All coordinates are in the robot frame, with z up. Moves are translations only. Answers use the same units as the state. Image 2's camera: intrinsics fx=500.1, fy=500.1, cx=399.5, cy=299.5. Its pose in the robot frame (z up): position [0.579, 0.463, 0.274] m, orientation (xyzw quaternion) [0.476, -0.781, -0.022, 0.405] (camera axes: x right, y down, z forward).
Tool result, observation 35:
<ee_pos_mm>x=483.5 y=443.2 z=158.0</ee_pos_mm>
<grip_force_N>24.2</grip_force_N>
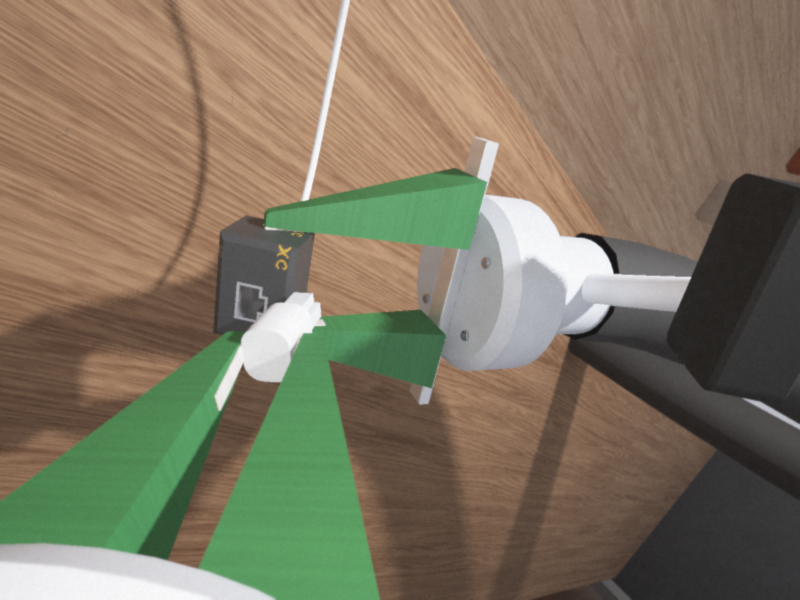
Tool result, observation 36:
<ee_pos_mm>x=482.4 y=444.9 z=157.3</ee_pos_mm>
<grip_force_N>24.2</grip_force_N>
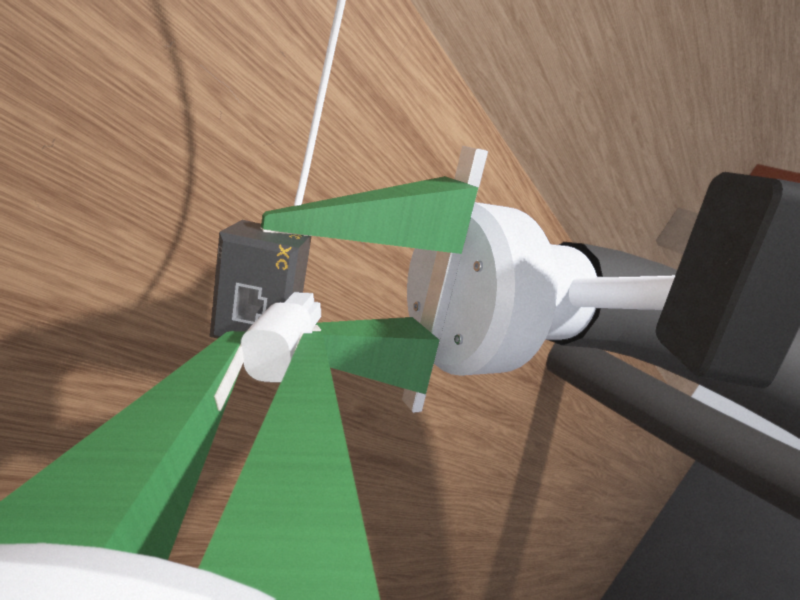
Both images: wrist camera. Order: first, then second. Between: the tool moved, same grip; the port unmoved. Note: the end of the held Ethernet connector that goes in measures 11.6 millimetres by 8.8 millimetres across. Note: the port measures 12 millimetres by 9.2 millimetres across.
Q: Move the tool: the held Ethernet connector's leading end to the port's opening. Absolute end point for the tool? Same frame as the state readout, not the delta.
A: x=487.3 y=459.1 z=143.7
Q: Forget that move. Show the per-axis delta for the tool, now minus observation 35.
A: x=-1.1 y=1.7 z=-0.7
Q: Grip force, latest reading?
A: 24.2 N
